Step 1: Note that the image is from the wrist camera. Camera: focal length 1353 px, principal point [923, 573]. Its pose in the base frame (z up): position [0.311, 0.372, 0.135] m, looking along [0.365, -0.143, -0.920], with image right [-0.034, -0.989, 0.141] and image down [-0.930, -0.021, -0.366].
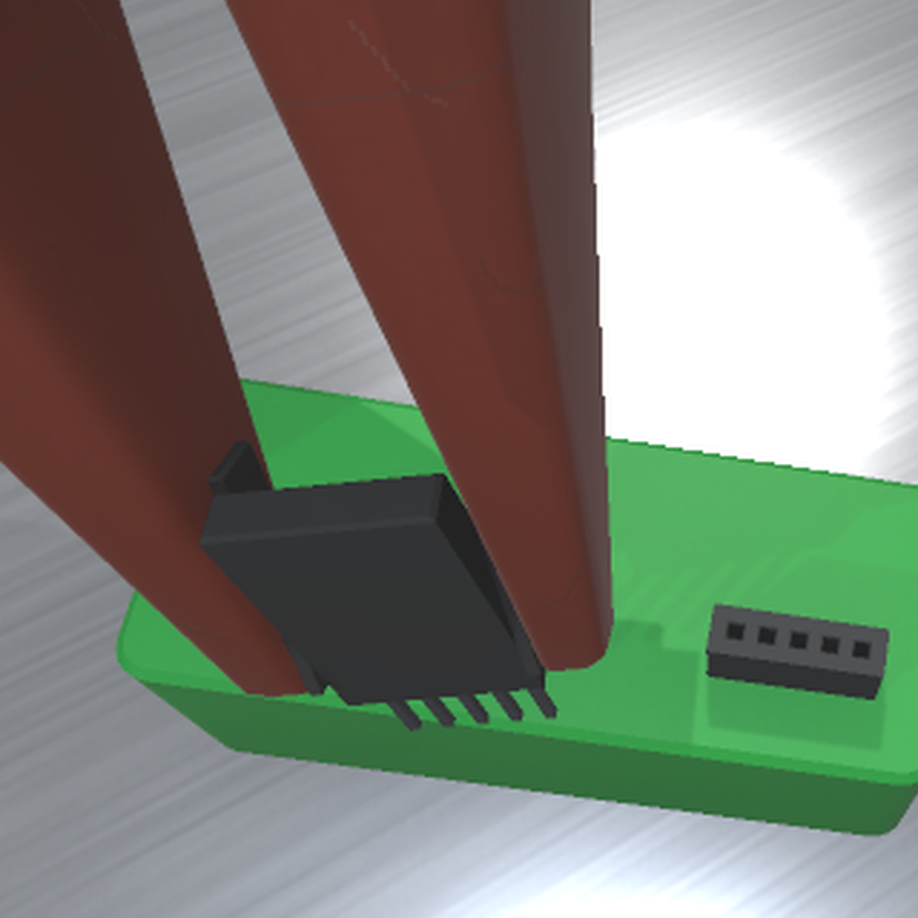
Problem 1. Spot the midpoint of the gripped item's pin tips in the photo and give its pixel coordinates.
[483, 719]

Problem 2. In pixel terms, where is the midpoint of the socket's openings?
[799, 640]

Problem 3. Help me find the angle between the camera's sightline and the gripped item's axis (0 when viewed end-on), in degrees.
34.9

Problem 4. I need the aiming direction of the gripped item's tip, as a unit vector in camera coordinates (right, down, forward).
[0.08, 0.55, 0.83]

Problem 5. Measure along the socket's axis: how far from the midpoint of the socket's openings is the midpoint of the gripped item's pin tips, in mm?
3 mm

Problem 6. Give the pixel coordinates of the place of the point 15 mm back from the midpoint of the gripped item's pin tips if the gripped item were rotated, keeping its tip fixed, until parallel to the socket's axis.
[446, 656]

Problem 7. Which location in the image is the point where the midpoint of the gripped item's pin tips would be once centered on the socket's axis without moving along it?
[800, 629]

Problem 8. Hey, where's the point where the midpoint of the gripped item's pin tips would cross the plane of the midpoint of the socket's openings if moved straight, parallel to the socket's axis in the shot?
[489, 728]

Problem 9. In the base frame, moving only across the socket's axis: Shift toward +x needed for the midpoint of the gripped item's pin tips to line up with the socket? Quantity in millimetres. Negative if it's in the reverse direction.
7

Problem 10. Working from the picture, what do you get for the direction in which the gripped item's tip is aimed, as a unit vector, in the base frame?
[-0.21, -0.21, -0.96]

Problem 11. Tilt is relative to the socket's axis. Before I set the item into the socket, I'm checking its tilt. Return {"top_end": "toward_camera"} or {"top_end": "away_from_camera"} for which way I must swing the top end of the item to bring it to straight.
{"top_end": "toward_camera"}

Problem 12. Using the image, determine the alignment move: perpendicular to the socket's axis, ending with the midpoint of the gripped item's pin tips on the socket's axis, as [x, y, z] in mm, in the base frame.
[7.4, -23.3, 0.0]

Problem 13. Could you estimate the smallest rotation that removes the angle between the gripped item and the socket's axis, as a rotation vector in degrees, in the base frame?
[12, -12, 0]

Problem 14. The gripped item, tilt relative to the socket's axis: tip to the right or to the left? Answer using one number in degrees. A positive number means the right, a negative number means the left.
9.6

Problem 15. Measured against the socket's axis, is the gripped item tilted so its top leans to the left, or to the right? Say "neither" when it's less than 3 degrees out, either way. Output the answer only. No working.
Left

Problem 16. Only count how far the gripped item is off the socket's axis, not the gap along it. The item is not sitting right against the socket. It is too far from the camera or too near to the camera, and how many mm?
Too near to the camera, by 3 mm.

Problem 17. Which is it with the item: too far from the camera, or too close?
Too close to the camera, 3 mm.

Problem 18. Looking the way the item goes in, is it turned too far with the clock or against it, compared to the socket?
Against it

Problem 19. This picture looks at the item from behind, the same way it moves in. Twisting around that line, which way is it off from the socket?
Counterclockwise.

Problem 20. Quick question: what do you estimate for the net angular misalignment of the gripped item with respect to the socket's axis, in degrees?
17.1
